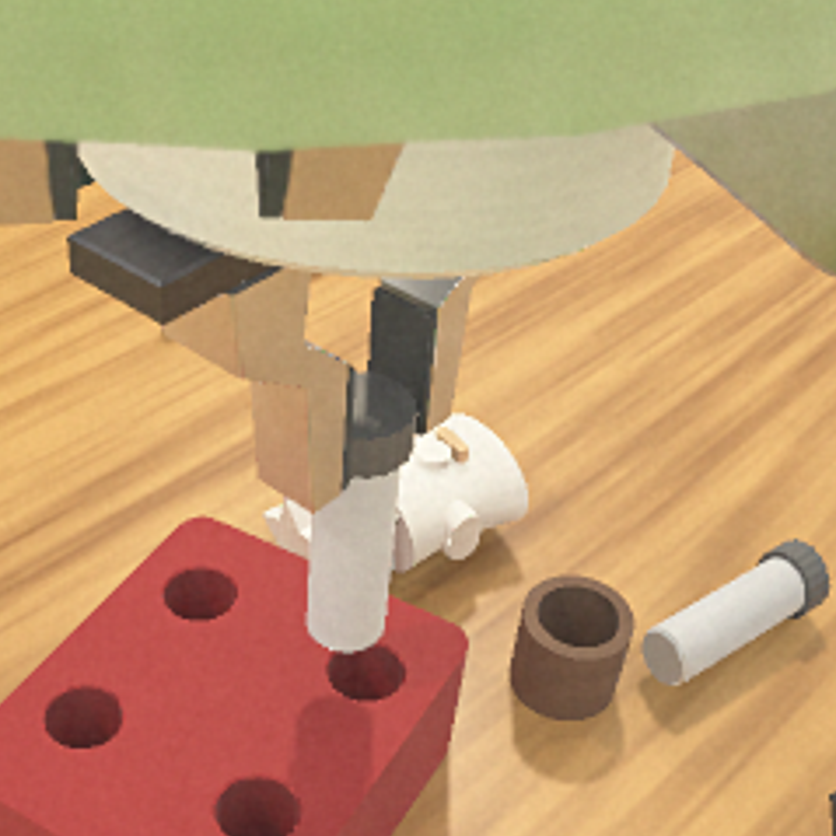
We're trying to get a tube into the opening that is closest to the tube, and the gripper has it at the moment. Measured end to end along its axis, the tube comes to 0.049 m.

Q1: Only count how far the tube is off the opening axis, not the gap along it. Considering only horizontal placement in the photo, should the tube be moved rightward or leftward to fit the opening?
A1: It should be moved rightward.
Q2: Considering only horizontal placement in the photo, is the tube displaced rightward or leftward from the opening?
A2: It's displaced leftward.
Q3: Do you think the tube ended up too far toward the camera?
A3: Yes
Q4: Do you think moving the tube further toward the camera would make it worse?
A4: Yes
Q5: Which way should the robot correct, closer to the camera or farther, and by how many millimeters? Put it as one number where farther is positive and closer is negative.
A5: +1.7 mm
